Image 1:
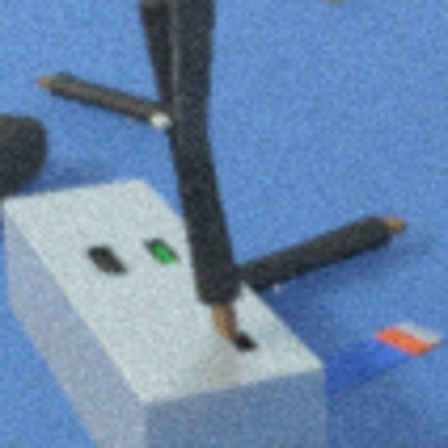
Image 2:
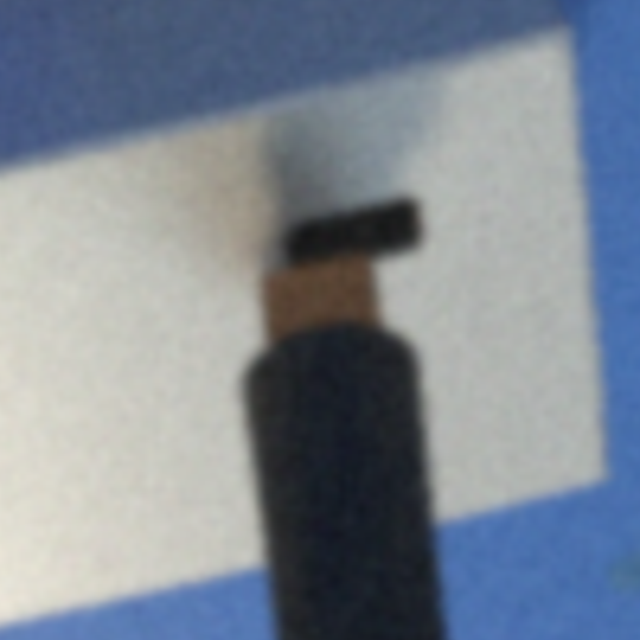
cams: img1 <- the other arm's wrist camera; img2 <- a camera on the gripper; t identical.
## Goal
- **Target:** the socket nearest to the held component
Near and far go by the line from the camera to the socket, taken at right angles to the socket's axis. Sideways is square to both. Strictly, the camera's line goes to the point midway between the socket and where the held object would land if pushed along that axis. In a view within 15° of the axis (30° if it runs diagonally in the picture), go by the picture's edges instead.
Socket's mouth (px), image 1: (241, 341)
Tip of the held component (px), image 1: (227, 334)
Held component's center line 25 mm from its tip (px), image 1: (201, 201)
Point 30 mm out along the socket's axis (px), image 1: (240, 182)
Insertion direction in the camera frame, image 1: [0.02, 0.92, 0.38]
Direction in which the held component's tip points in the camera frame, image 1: [0.19, 0.93, 0.30]
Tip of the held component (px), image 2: (317, 279)
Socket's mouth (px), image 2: (353, 237)
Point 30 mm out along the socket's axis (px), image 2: (488, 591)
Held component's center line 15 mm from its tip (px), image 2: (343, 480)
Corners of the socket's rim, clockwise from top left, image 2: (284, 228), (415, 197), (421, 245), (292, 277)
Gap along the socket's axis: 0.7 mm
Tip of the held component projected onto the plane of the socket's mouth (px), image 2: (315, 272)
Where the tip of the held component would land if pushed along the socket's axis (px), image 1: (227, 337)
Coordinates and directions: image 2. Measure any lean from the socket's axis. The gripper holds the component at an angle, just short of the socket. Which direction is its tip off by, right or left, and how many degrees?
Right, 8.7 degrees
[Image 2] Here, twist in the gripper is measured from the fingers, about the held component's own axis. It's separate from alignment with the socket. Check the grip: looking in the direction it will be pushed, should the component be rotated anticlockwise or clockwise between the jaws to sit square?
It should be rotated clockwise between the jaws.
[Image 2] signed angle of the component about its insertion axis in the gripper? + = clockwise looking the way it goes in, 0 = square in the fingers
-17.0°
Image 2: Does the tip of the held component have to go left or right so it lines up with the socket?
Right
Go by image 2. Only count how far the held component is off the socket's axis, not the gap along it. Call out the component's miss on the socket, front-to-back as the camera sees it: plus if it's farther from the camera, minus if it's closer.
+1.3 mm
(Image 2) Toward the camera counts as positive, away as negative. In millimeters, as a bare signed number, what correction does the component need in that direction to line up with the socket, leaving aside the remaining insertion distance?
1.3
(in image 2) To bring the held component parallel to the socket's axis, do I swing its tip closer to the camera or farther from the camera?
Farther
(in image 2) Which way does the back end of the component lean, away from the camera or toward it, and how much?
Away from the camera, 6.1 degrees.
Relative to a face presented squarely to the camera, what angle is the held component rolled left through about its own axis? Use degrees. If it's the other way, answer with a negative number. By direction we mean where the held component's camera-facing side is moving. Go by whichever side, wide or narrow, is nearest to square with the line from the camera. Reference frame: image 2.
3.2
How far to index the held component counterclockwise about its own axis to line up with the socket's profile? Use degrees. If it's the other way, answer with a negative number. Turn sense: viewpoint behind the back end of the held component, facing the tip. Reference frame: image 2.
-2.9
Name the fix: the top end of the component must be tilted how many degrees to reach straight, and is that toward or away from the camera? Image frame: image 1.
4.3 degrees toward the camera
